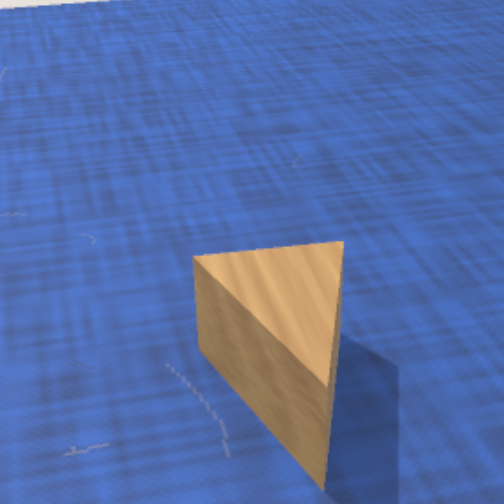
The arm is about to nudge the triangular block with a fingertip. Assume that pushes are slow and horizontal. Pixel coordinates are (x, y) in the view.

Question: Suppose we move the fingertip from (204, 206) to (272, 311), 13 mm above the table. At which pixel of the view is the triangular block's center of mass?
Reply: (285, 337)

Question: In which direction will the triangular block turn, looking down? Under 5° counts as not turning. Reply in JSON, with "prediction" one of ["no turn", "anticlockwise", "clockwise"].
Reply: {"prediction": "no turn"}
